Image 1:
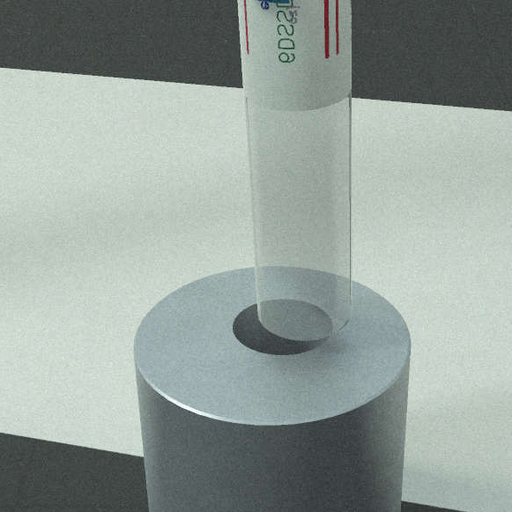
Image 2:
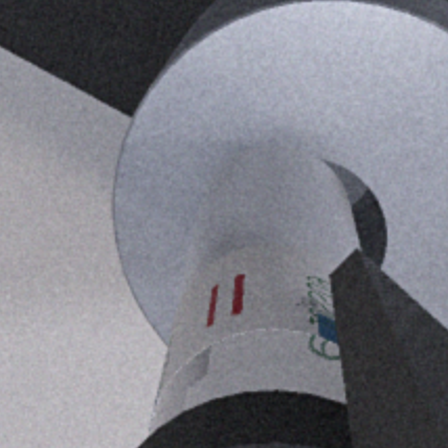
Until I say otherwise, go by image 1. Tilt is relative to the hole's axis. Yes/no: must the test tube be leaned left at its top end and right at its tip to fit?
no
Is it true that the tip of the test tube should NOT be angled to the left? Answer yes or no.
no
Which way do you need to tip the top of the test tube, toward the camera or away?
away
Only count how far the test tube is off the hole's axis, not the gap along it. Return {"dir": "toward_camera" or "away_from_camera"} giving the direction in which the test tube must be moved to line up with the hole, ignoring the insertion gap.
{"dir": "away_from_camera"}
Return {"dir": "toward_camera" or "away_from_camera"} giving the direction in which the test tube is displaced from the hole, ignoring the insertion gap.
{"dir": "toward_camera"}
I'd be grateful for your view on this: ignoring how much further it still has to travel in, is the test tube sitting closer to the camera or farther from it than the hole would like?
closer
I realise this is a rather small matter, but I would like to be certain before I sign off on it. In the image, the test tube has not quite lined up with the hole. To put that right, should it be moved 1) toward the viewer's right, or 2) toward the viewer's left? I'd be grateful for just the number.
2
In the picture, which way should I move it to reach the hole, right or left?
left
